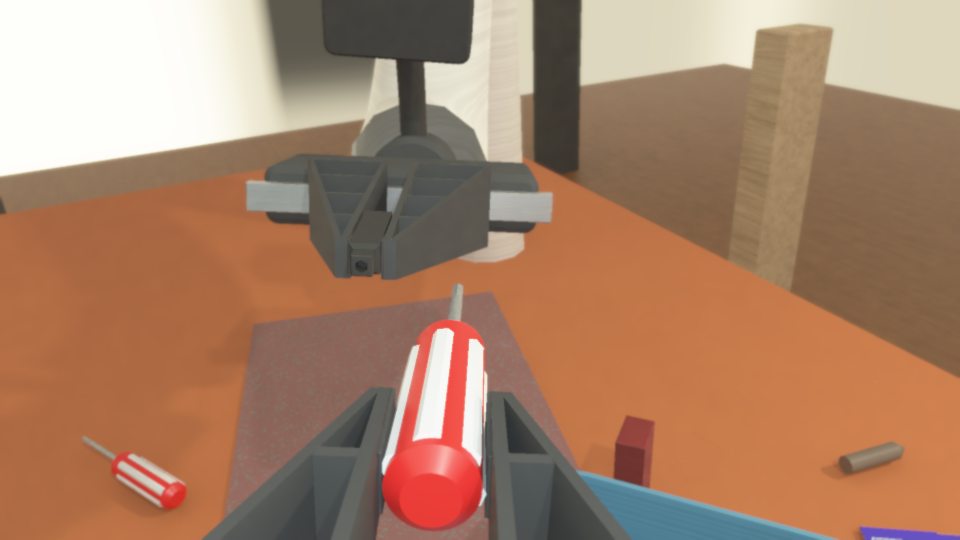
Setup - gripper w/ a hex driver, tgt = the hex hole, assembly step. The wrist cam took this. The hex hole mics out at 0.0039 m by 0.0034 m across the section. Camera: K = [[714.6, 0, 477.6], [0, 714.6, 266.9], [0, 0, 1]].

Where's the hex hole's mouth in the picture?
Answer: [361, 266]
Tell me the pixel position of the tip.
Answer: [458, 288]
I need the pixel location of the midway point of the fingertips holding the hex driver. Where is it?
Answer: [440, 417]
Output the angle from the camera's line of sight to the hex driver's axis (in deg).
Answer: 18.9
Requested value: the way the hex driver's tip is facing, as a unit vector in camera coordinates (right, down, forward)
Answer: [0.01, -0.29, 0.96]
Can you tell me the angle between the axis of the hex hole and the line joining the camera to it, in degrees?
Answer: 22.9
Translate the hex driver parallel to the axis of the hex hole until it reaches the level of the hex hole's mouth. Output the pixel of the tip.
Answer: [458, 287]
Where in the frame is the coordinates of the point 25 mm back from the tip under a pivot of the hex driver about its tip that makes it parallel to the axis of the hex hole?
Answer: [455, 327]
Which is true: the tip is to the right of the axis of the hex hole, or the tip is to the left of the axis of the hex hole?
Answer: Right
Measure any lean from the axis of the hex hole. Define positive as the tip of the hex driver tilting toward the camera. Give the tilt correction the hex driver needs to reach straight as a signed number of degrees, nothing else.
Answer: 3.7
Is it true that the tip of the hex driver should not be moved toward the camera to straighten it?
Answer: No
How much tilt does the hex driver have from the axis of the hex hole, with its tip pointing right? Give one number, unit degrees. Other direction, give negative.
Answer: 1.7
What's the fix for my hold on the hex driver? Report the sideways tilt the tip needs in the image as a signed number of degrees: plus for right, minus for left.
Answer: -1.7°
